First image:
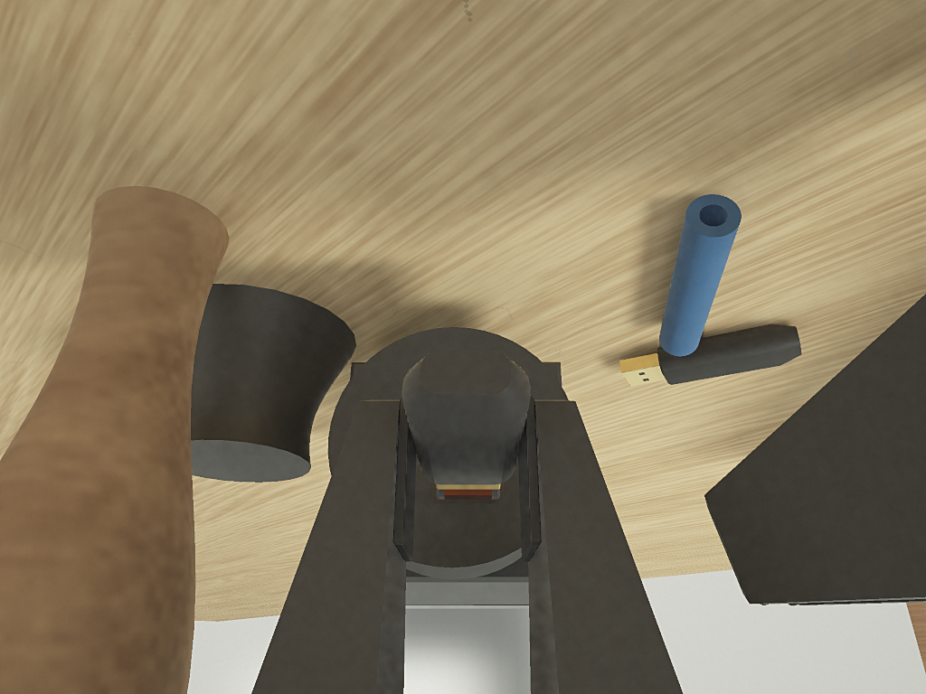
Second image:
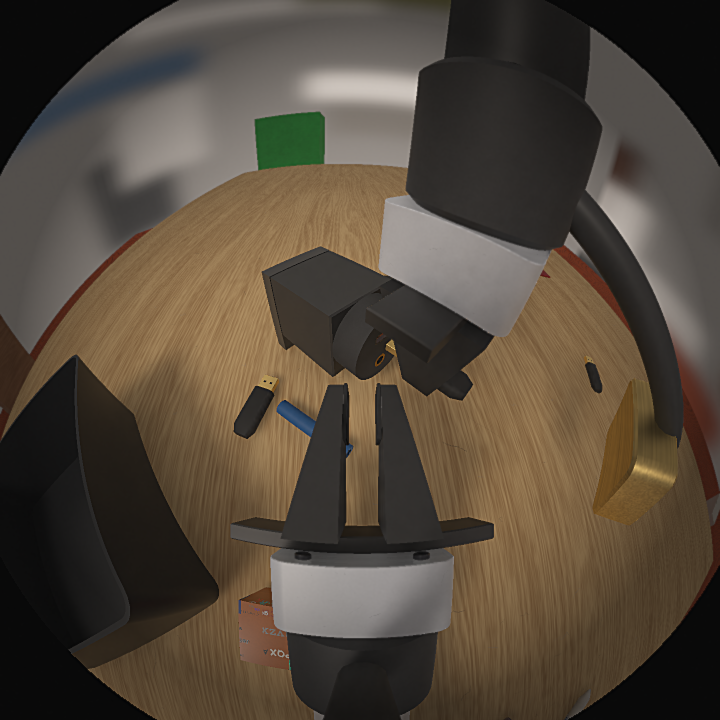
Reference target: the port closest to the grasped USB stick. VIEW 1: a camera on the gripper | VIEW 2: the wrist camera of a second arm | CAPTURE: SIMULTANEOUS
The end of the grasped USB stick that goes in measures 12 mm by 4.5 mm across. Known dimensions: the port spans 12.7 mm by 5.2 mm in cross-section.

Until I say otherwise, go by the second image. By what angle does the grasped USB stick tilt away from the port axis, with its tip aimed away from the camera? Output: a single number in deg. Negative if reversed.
0

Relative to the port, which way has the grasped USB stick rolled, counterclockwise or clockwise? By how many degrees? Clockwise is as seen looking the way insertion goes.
0 degrees
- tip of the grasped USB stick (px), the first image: (468, 478)
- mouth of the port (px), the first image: (468, 486)
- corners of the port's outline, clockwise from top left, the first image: (436, 473), (499, 473), (500, 499), (436, 499)
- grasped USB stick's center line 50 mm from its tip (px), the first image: (465, 371)
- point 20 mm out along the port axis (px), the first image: (467, 457)
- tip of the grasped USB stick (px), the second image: (392, 341)
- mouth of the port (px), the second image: (383, 335)
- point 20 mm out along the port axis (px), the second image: (411, 354)
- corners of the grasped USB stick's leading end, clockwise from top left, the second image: (386, 343), (399, 333), (398, 338), (385, 349)
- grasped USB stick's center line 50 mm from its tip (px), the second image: (467, 392)
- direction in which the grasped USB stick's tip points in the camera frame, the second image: [-0.74, -0.55, 0.40]
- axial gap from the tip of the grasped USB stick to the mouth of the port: 6.4 mm
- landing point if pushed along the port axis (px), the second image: (383, 335)
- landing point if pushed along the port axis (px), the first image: (468, 486)
